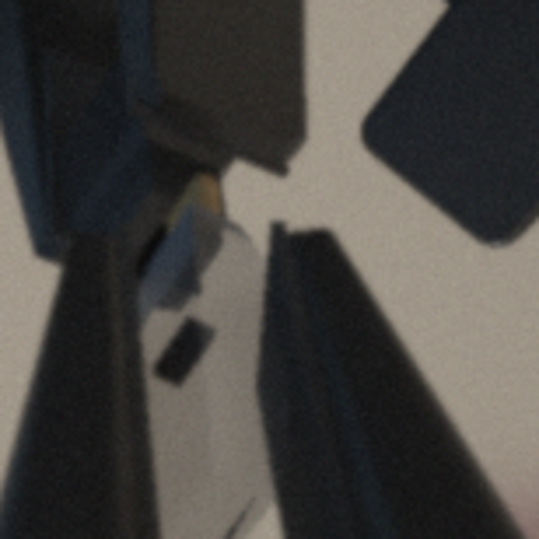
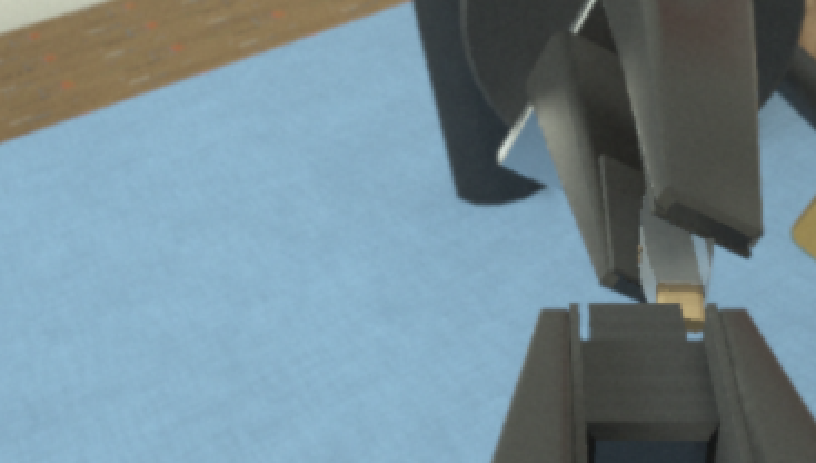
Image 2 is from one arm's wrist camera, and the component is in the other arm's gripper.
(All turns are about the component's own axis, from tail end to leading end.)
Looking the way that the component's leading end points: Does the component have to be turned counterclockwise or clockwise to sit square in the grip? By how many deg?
counterclockwise, 29°
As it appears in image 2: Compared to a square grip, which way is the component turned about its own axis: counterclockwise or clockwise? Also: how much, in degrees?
counterclockwise, 29°
